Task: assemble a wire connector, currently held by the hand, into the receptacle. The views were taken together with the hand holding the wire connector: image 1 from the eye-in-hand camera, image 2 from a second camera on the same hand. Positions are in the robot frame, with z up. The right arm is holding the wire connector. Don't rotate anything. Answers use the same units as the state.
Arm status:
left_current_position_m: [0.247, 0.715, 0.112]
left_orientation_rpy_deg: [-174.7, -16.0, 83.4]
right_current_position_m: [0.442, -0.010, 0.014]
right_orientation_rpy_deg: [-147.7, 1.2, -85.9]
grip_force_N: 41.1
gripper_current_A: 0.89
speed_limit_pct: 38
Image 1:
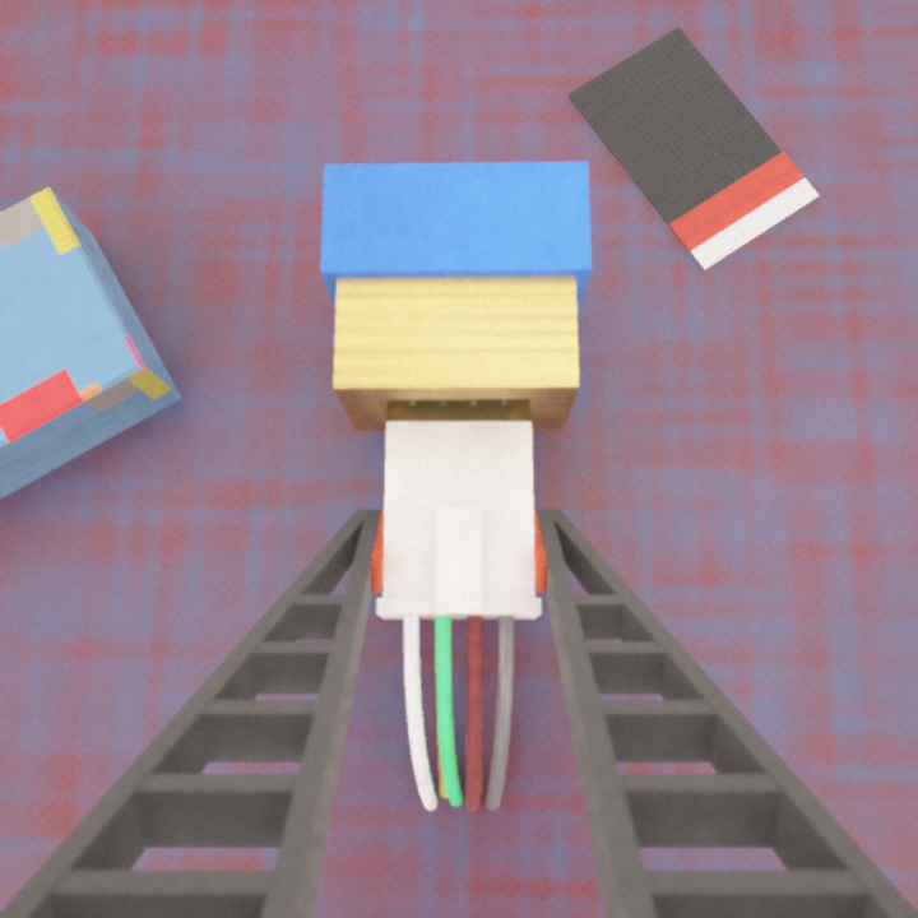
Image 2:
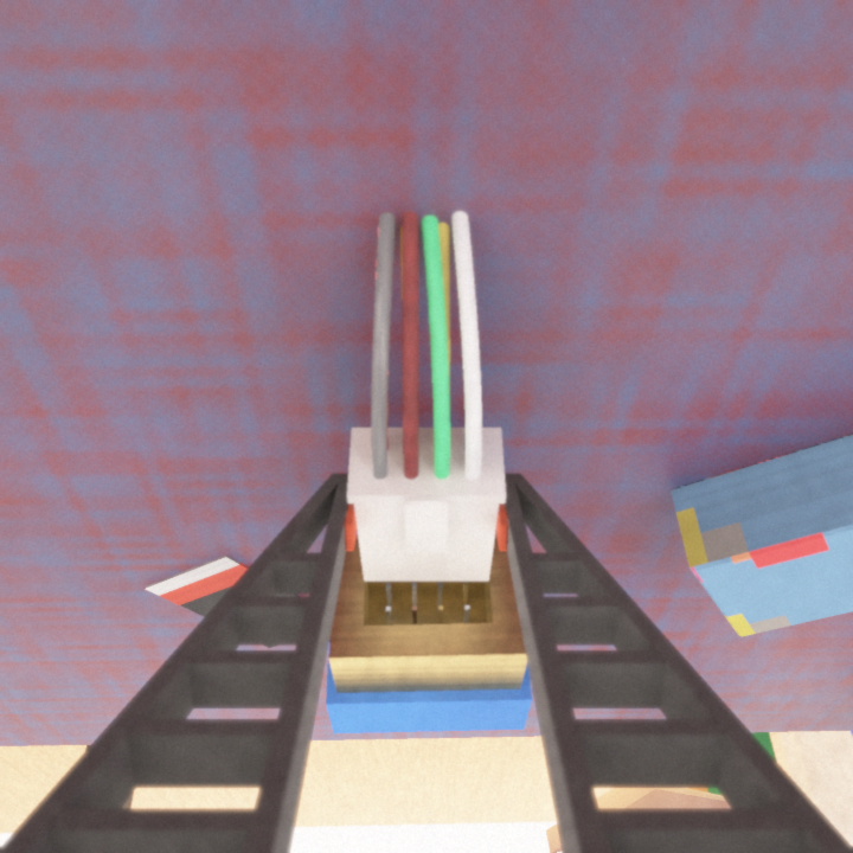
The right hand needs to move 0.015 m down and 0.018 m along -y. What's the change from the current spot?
[0.000, -0.018, -0.015]
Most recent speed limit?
38%
